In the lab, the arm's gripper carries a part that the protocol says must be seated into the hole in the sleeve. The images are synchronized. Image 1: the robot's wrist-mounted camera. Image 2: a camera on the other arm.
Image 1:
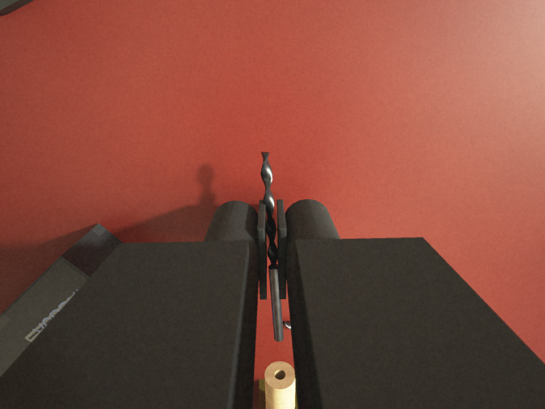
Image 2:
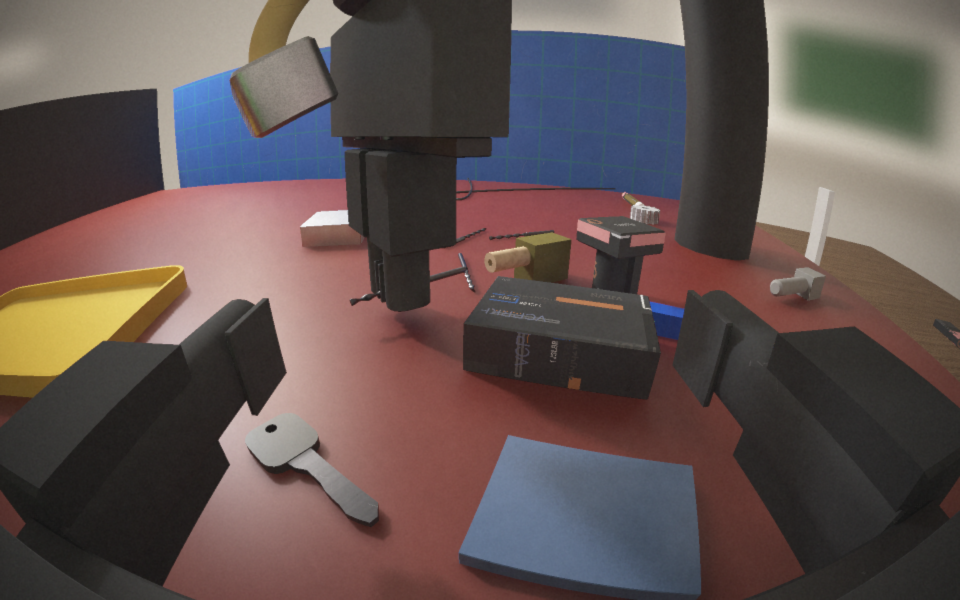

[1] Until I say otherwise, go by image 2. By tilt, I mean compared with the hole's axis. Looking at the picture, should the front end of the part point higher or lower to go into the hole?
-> lower
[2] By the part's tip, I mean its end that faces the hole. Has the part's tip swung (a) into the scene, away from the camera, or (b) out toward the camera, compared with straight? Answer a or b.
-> a
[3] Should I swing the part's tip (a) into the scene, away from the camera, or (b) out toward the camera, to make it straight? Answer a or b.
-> b
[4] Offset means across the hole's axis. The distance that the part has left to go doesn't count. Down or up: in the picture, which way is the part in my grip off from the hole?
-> down
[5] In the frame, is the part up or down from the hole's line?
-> It's down from the line in the frame.
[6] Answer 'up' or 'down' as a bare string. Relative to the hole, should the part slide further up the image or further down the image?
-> up
